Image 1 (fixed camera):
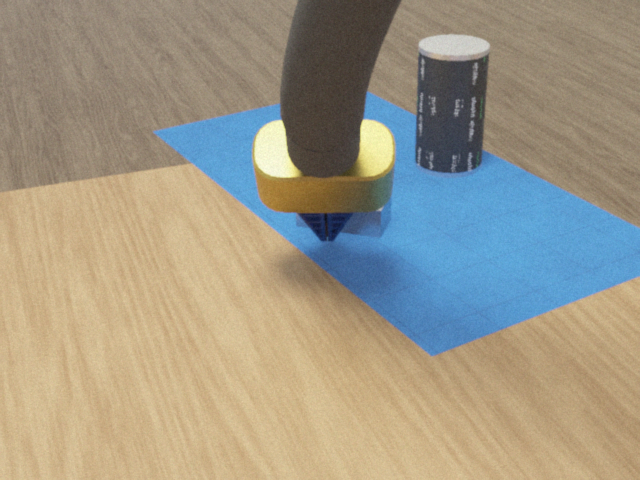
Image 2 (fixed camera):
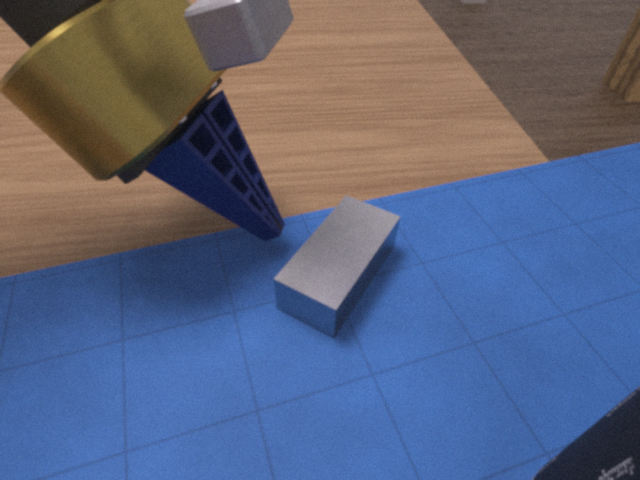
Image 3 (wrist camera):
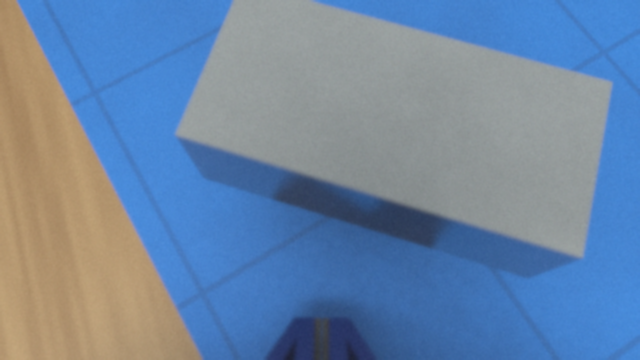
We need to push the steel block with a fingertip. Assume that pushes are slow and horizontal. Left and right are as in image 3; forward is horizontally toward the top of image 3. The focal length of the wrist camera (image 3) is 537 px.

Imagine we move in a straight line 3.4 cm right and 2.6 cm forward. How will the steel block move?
It slides, and turns counterclockwise by about 20° (seen from above).
